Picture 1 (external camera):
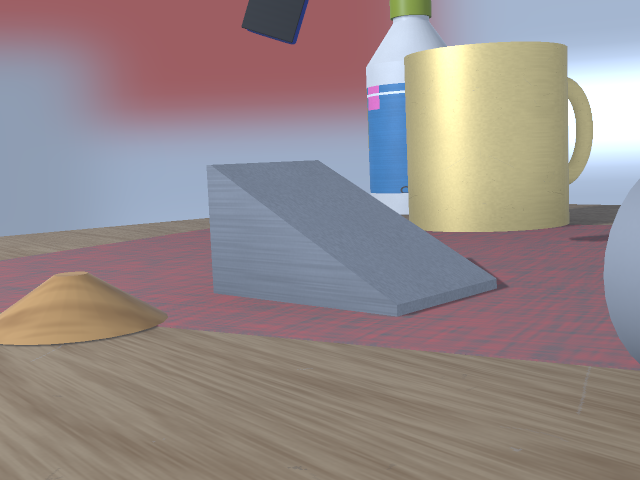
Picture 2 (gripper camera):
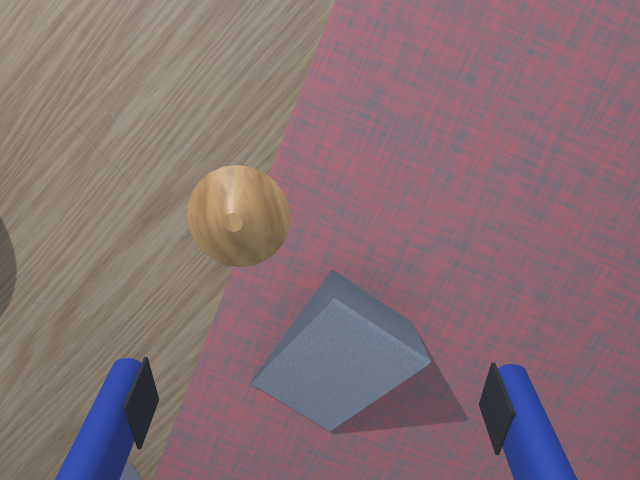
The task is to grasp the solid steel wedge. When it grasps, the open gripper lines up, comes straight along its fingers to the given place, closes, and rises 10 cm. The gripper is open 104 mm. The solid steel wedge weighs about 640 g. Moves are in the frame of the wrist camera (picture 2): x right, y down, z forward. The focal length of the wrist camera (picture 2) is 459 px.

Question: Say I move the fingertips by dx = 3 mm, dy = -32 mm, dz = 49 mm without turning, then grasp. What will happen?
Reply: It slips out as the fingers close.

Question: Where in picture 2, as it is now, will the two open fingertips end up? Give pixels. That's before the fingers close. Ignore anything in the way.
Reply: (202, 266) and (449, 270)

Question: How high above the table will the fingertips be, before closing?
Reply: 32 mm

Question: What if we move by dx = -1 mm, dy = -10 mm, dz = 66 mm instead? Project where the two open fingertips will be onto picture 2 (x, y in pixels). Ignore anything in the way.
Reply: (204, 313) and (431, 316)

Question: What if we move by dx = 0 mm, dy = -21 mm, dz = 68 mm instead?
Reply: (207, 289) and (431, 293)

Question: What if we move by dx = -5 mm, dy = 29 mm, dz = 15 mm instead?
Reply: (154, 449) and (454, 454)

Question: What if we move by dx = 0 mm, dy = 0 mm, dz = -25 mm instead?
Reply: (119, 407) and (519, 414)

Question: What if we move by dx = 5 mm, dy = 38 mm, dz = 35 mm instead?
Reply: (200, 448) and (466, 452)

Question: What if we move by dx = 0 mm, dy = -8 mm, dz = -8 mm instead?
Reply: (143, 358) and (494, 363)

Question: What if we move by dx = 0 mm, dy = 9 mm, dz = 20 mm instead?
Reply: (174, 386) and (464, 390)

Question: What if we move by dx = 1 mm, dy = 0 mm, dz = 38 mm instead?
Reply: (190, 349) and (451, 353)
